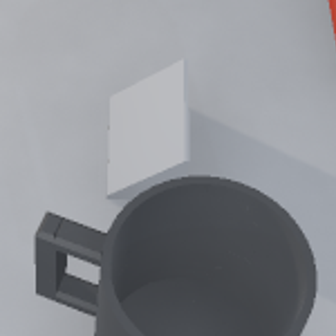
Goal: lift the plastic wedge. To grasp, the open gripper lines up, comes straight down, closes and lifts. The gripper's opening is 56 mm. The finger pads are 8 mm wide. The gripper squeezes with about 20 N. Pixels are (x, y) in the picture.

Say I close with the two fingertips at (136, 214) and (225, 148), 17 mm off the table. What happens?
It slips out as the fingers close.
